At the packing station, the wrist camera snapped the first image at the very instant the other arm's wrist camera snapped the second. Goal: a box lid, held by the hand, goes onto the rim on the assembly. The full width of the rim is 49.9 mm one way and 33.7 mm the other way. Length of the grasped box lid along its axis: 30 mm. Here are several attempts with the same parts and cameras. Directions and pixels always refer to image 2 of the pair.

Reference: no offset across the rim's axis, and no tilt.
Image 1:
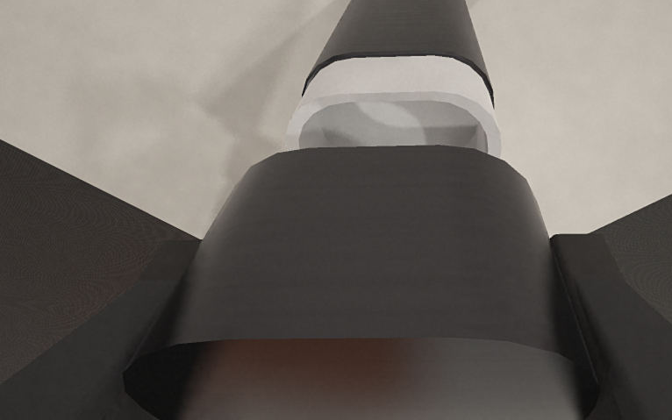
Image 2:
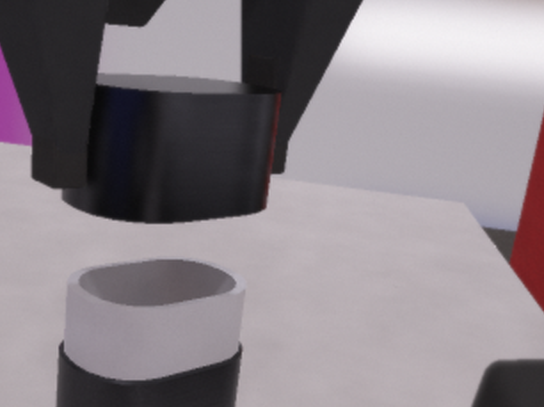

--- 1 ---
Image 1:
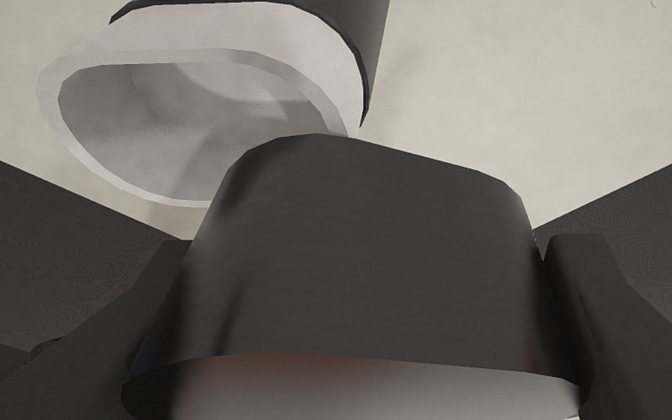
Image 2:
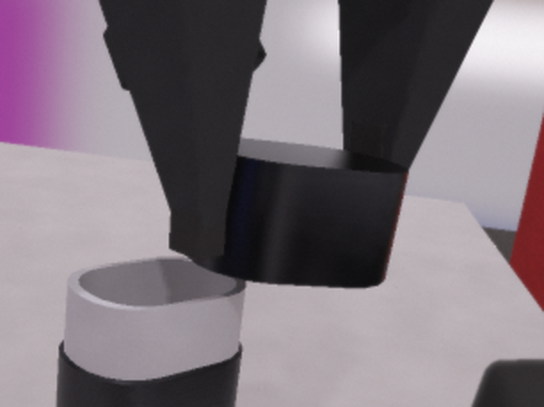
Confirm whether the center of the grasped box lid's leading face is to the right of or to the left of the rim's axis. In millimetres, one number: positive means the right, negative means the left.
32.5
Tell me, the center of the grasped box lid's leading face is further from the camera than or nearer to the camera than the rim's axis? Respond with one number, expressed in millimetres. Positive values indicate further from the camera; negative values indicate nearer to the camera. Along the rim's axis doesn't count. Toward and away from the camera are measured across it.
8.2
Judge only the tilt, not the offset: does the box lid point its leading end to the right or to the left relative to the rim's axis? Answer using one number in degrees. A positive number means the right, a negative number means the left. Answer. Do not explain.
-3
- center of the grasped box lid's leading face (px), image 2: (282, 262)
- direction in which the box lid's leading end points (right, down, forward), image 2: [-0.13, 0.96, 0.25]

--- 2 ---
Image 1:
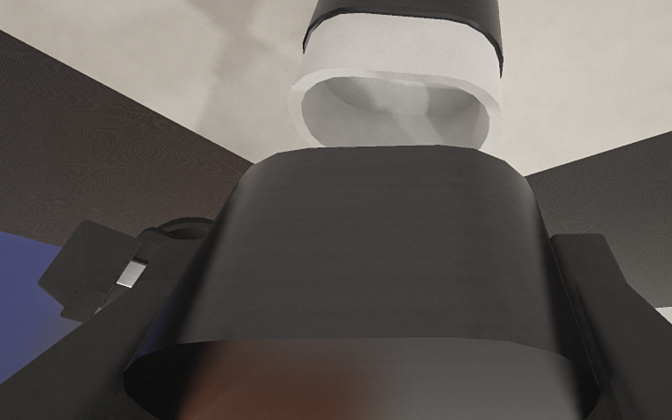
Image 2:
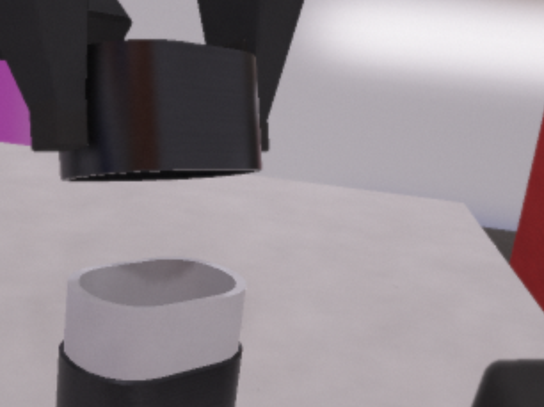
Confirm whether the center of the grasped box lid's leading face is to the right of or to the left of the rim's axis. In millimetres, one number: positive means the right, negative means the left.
-1.2
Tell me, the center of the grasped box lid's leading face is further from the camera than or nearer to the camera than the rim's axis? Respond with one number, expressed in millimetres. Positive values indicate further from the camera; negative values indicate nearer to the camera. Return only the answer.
3.2
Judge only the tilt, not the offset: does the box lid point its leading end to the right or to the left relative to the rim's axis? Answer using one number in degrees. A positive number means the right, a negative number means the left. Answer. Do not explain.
9
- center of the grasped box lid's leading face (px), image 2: (164, 176)
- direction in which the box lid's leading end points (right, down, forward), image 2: [0.06, 1.00, 0.02]

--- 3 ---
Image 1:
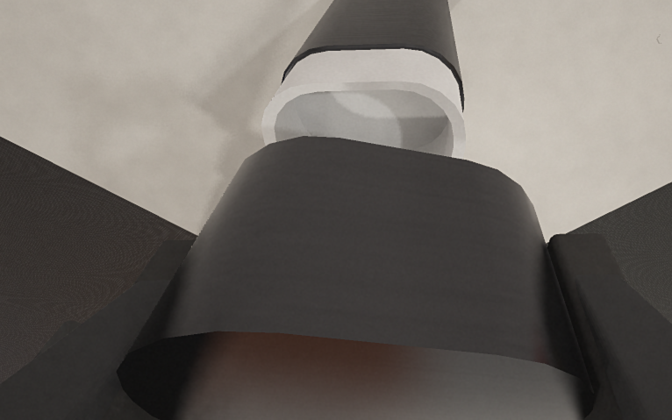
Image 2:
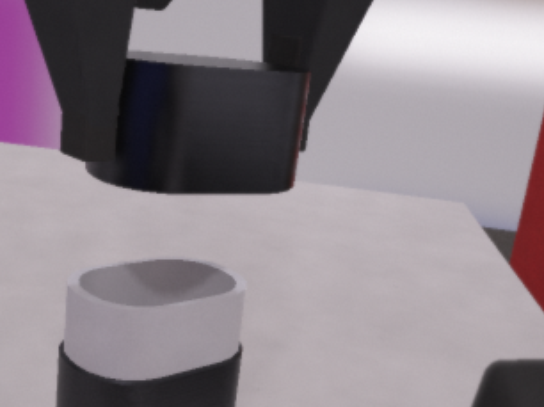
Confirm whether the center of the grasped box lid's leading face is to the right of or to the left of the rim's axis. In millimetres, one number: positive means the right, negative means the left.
5.7
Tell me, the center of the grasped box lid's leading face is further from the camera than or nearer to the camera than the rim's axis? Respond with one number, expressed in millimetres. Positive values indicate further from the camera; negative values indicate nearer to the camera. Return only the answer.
5.0
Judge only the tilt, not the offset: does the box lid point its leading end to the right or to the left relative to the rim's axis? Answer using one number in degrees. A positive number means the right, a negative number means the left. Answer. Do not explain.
-1
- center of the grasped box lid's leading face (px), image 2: (190, 176)
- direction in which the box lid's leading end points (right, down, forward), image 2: [-0.10, 0.96, 0.28]

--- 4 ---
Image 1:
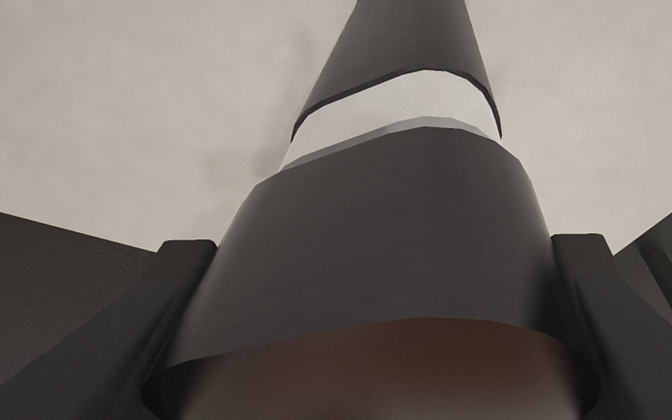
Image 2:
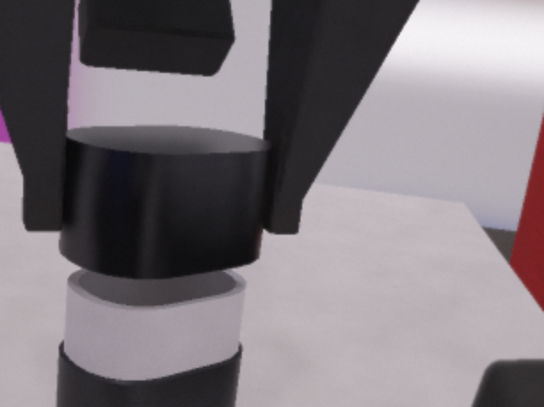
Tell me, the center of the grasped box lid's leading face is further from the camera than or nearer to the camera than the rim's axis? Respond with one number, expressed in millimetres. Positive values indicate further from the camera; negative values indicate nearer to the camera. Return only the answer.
0.7
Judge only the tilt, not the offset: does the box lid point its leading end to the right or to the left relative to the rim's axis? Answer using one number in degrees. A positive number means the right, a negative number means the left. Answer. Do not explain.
0
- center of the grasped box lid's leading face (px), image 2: (161, 250)
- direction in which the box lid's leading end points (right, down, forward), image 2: [-0.09, 0.96, 0.27]
